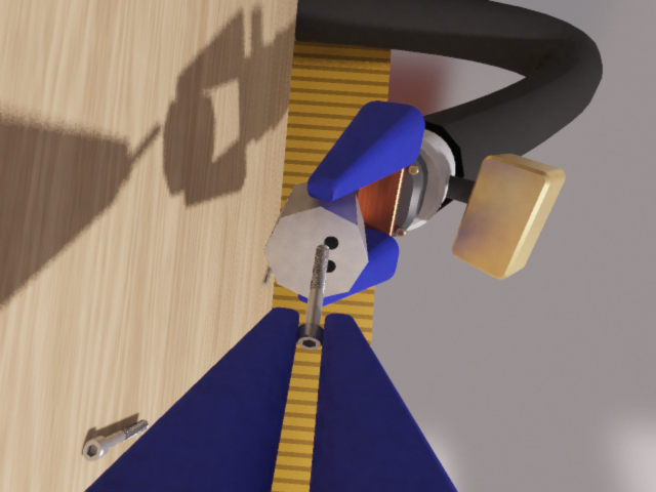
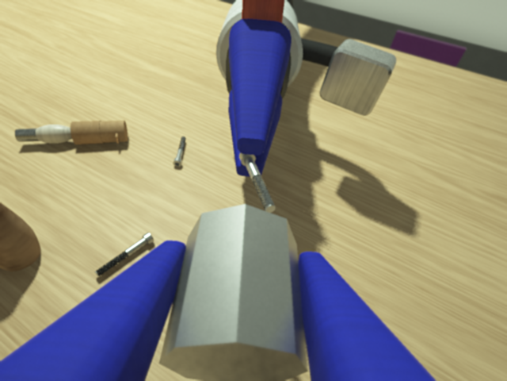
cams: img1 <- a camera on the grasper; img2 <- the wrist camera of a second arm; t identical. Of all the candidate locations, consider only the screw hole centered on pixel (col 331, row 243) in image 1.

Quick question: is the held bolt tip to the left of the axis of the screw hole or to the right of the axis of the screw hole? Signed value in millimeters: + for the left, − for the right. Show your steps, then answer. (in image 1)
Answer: Leading end at (322, 248), screw hole at (331, 243)
Gap along the axis ≈ 12.4 mm
Pushed straight in, it lands at (324, 232)
Its miss has a component of 7.3 px to the left
Scale that way ≈ 3.04 px/mm
Offset = 7.3 / 3.04 = 2.4 mm
=> 2.4
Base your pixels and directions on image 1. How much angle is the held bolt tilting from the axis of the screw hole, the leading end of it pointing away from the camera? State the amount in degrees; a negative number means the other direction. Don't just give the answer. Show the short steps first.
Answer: Leading end at (322, 248)
30 mm back along its center line: (310, 335)
If it were straight, that would be at (315, 307)
The difference has a component of 32.8 px further from the camera
At about 3.49 px/mm, that's 32.8 / 3.49 = 9.4 mm
Its tail end leans asin(9.4 / 30) = 18° that way, so its leading end points nearer to the camera
=> -18
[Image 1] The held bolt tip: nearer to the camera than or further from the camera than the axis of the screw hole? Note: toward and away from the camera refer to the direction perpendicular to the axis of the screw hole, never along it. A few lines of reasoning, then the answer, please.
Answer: Image 1: leading end at (322, 248), screw hole at (331, 243)
Image 2: leading end at (270, 209), screw hole at (260, 233)
Let g be the gap along the axis, d the offset away from image 1's camera, and s the offset to the right in image 1
s ≈ -2.4 mm
In image 1 it looks 2.0 mm out along the axis: 0.42 g + 0.91 d + 0.02 s = 2.0
In image 2 it looks 8.3 mm out along the axis: 0.8 g + 0.05 d + 0.6 s = 8.3
Solving: g = 12.4 mm, d = -3.5 mm
=> Nearer
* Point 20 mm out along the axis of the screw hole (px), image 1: (328, 272)
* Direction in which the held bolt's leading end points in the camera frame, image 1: [0.09, -0.69, 0.72]
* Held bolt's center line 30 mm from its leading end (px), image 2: (247, 157)
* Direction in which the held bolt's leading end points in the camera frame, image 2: [0.29, 0.68, -0.68]
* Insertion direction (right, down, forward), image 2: [-0.03, 0.71, -0.71]
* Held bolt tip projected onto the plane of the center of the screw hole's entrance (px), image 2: (271, 238)
